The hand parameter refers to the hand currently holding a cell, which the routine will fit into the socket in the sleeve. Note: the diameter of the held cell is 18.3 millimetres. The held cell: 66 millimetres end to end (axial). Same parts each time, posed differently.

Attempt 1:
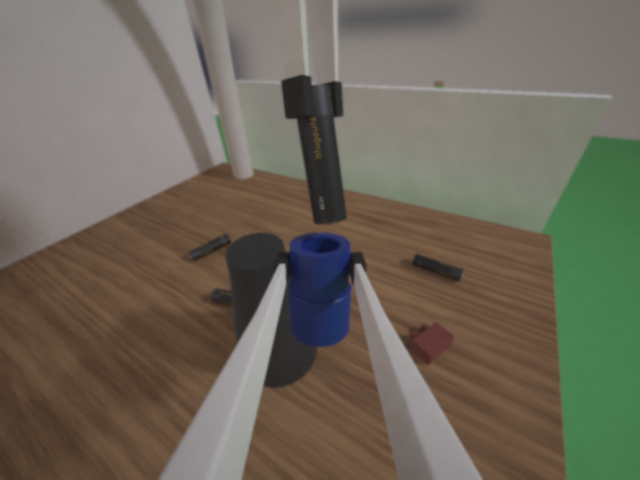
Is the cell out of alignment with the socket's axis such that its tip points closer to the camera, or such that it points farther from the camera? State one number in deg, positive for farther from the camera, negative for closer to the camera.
-6.2

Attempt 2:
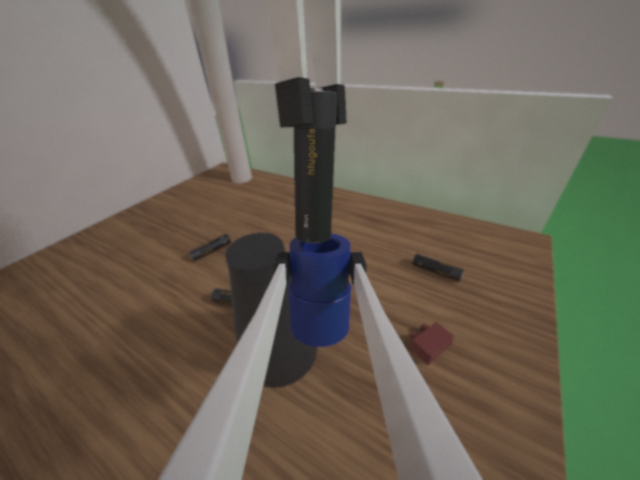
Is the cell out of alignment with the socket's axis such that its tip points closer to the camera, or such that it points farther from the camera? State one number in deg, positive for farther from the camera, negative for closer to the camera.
2.3

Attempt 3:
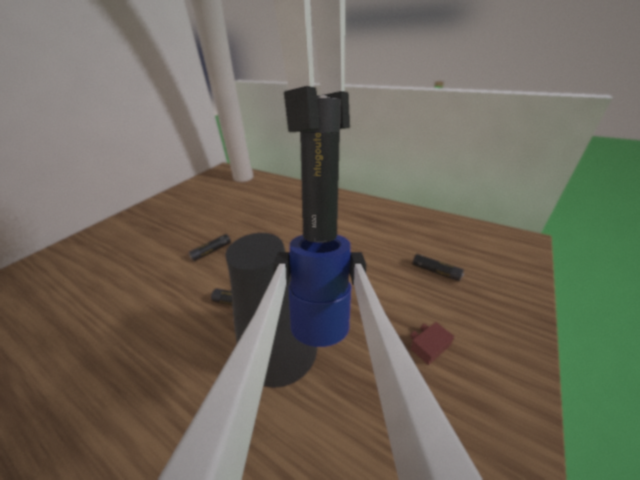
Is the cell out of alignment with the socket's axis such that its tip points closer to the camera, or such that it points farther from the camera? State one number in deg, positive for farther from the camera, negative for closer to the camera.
0.0

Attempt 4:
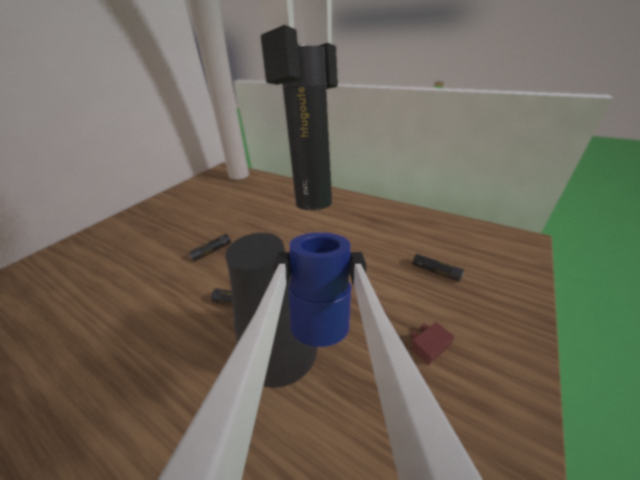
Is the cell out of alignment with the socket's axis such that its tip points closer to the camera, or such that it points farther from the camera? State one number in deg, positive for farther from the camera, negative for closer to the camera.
4.0

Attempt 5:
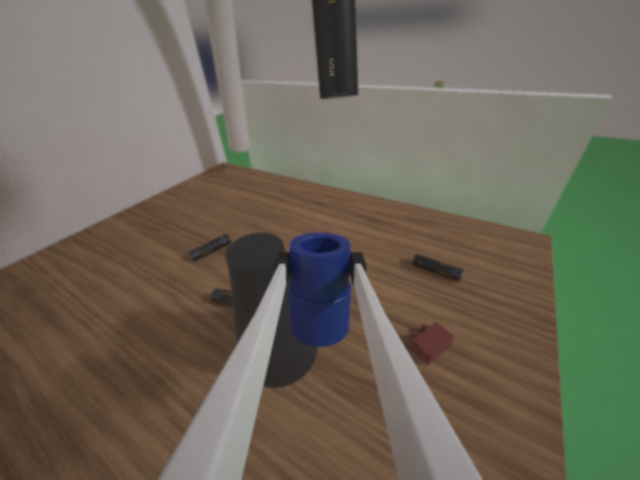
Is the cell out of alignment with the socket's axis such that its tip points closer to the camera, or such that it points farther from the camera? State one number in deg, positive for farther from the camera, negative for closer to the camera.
1.1

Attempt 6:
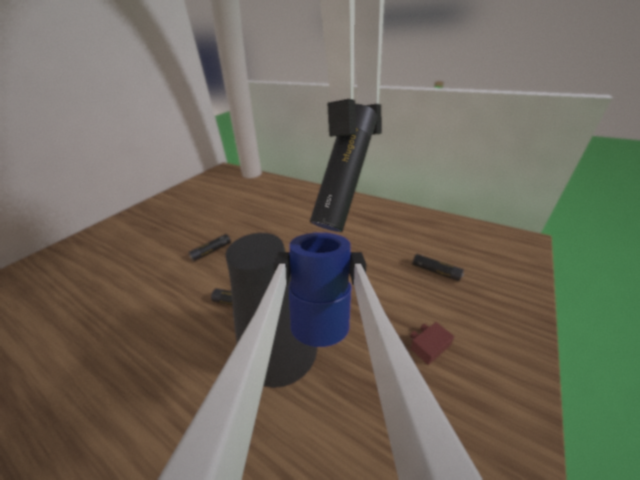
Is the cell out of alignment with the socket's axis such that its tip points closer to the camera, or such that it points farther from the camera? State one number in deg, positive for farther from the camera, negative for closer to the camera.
-29.5

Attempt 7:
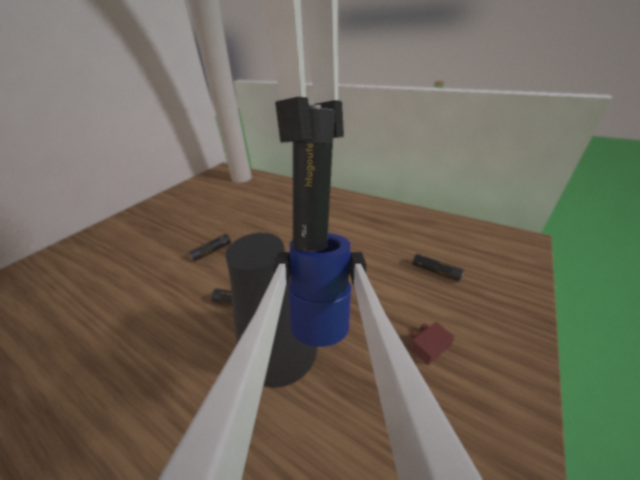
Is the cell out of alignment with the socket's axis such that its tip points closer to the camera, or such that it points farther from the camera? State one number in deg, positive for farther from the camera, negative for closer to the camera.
1.2

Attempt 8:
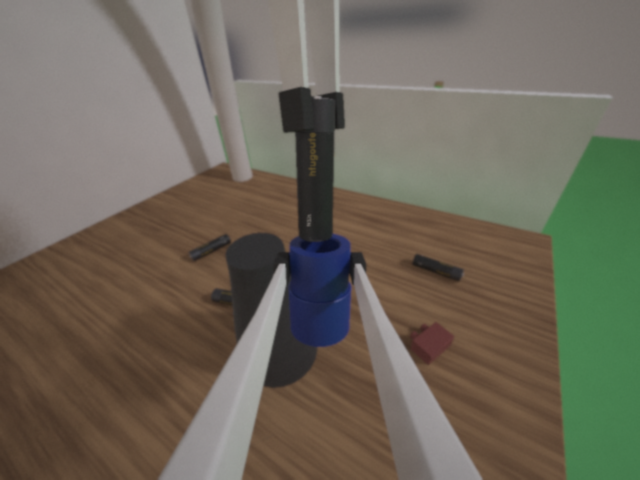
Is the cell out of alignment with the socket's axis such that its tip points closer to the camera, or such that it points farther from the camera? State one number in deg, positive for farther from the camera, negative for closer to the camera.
0.0
